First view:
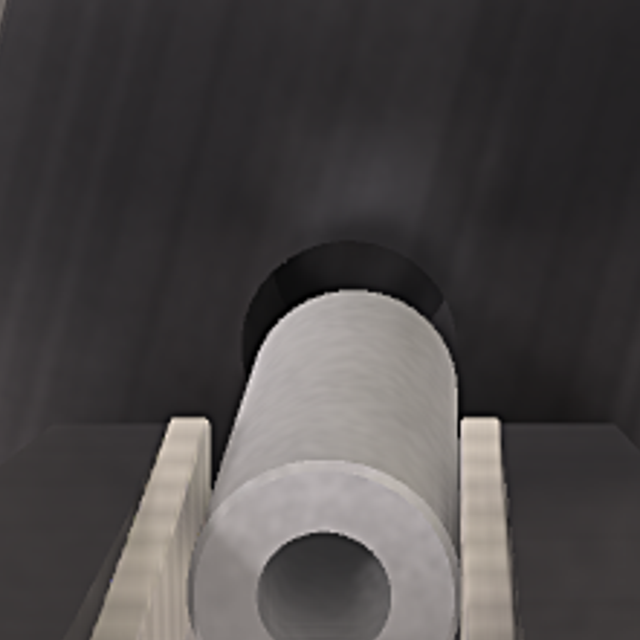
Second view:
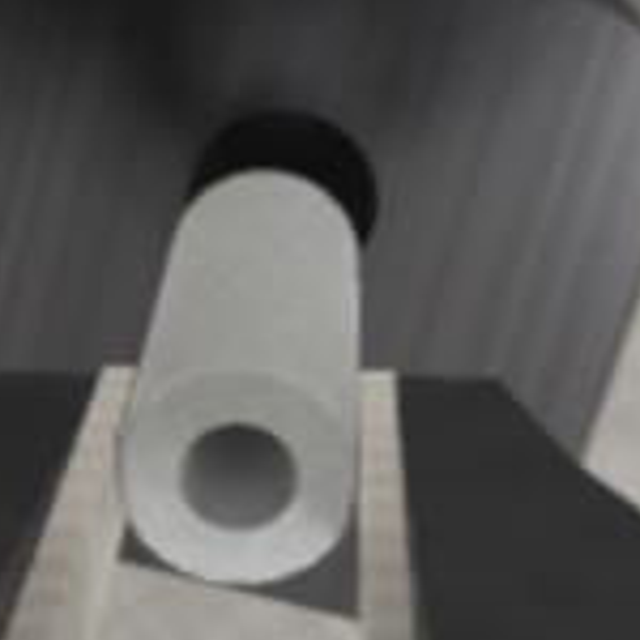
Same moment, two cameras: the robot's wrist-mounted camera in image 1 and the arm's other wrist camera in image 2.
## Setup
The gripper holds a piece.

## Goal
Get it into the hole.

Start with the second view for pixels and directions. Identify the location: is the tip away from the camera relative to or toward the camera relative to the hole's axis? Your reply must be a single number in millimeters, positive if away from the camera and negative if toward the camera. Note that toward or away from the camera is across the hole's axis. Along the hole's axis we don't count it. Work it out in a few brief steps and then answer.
The second view: tip at x=264, y=259, hole at x=282, y=201
The first view: tip at x=354, y=391, hole at x=348, y=346
Let g be the gap along the axis, d the offset away from the second view's camera, and s the offset to the right in the second view
s ≈ -0.6 mm
In the second view it looks 2.9 mm out along the axis: 0.37 g + 0.93 d + 0.01 s = 2.9
In the first view it looks 1.9 mm out along the axis: 0.31 g - 0.95 d + 0.06 s = 1.9
Solving: g = 7.1 mm, d = 0.3 mm
=> 0.3
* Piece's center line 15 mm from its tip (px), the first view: x=333, y=532
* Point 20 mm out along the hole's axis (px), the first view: x=320, y=514
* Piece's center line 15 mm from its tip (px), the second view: x=246, y=409
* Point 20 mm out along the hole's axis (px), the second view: x=264, y=379
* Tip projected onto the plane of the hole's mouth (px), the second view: x=271, y=205
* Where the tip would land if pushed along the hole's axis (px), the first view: x=361, y=341
